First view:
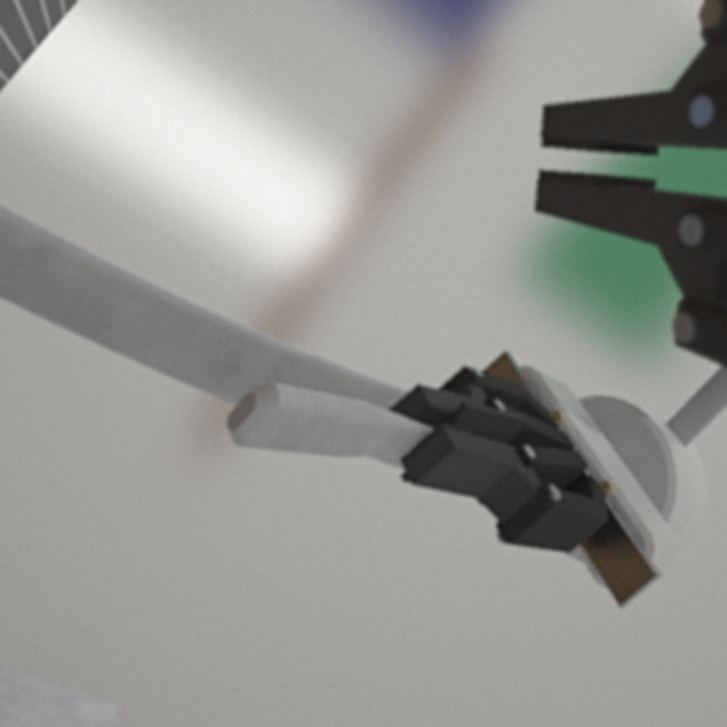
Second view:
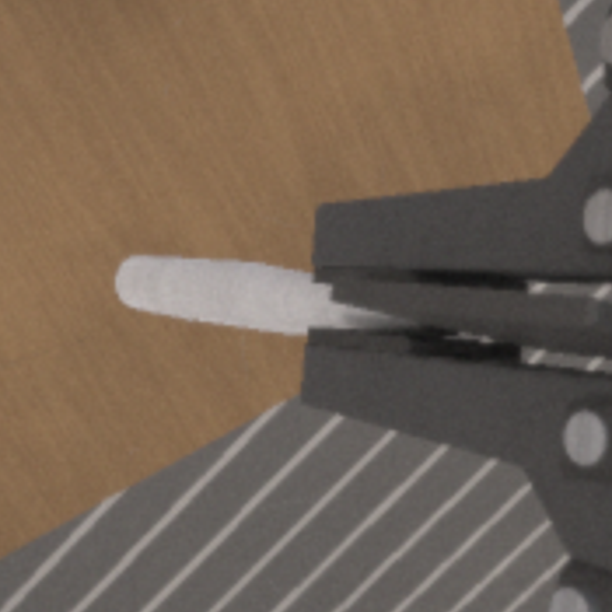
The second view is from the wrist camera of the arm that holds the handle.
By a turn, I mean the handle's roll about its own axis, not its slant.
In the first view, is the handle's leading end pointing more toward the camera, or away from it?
Toward
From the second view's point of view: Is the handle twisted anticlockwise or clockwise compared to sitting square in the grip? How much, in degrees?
7.1° clockwise
